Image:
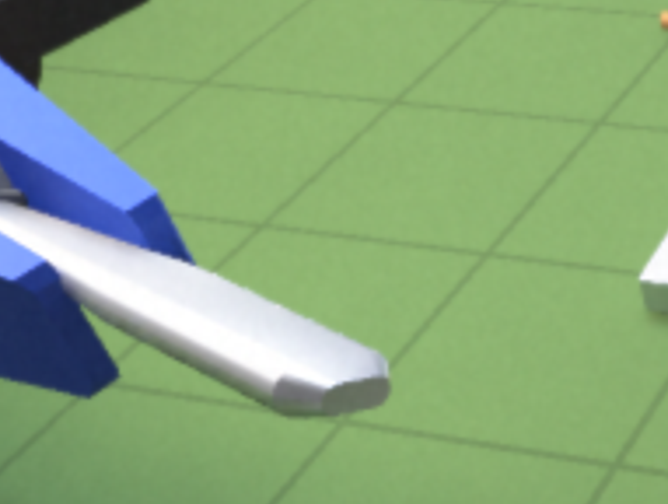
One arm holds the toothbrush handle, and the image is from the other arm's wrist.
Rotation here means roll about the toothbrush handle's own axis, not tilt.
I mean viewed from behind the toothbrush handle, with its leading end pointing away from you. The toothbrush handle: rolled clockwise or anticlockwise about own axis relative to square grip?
Anticlockwise

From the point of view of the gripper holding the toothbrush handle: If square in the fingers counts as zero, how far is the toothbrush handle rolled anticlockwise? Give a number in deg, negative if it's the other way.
28
